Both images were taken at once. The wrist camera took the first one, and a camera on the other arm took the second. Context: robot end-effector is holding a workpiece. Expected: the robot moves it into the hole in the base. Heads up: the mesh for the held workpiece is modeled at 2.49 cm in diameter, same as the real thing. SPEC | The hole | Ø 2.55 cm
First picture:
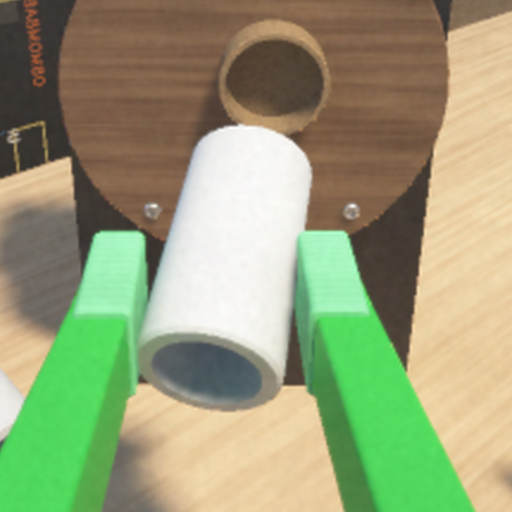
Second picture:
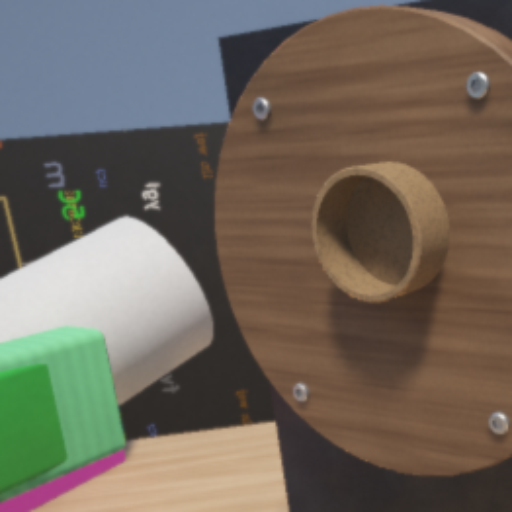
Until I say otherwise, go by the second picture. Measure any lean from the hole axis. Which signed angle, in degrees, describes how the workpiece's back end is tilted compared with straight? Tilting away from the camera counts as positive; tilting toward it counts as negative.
+13°
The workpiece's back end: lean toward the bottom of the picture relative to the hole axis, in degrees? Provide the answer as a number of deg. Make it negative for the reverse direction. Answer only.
15
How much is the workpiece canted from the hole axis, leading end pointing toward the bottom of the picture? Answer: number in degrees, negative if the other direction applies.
-15
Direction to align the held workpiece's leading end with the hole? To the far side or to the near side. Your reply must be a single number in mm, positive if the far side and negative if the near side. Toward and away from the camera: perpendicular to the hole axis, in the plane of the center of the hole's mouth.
-6.8
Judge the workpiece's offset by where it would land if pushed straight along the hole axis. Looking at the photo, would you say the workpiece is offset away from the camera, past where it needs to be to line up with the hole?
Yes
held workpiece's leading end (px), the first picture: (250, 171)
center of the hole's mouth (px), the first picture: (274, 86)
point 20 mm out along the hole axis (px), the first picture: (277, 117)
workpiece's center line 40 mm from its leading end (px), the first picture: (214, 336)
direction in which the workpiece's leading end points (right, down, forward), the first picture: [0.18, -0.68, 0.71]
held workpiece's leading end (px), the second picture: (162, 285)
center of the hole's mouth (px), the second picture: (363, 236)
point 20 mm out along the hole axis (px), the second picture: (298, 253)
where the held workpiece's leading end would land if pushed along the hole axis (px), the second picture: (338, 240)
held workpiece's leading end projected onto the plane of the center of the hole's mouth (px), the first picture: (247, 90)
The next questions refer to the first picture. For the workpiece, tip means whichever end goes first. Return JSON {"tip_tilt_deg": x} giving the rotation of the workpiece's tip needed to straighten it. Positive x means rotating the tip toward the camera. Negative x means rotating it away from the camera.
{"tip_tilt_deg": -17}
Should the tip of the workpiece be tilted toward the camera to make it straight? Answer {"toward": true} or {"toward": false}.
{"toward": false}
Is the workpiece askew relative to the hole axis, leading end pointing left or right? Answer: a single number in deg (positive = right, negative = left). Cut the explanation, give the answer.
11
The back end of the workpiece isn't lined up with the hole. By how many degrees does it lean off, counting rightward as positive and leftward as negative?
-11°
